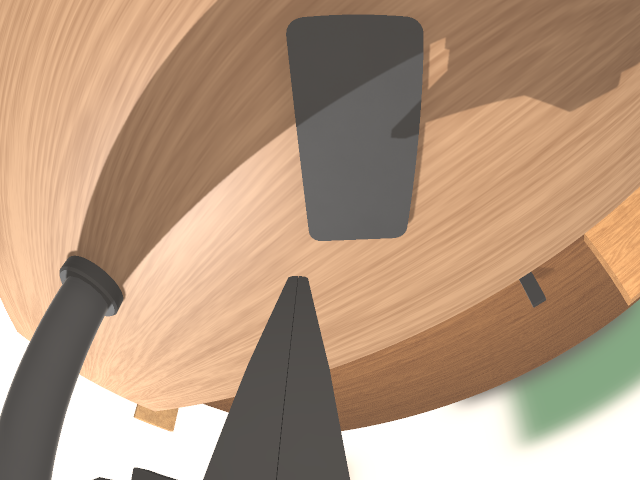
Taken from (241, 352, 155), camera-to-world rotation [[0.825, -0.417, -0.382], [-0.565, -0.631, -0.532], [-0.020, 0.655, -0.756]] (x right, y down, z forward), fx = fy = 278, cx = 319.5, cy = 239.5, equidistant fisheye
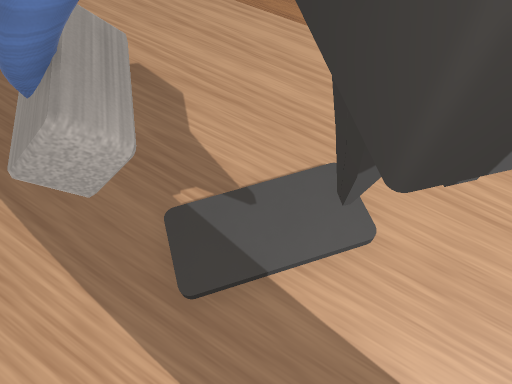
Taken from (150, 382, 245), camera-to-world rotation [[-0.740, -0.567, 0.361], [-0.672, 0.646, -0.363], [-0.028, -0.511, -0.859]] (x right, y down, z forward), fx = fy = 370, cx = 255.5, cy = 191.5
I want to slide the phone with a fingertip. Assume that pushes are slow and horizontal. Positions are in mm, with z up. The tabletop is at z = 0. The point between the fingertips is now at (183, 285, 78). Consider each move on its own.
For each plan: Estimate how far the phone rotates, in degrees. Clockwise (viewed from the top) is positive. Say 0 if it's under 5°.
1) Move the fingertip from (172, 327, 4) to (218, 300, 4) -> 0
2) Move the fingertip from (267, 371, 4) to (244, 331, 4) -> 0
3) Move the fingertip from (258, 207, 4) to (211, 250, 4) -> 16
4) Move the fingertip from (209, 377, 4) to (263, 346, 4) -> 25
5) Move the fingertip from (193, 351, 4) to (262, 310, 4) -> 39
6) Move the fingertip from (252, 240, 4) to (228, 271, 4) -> 10
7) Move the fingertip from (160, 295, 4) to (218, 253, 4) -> -33
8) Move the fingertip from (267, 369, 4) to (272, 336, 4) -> 9
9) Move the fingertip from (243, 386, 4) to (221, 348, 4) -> -7
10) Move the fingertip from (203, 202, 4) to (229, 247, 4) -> -7
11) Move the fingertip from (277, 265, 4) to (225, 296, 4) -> 0
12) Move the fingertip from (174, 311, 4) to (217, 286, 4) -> -16
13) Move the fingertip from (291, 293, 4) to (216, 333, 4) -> -40
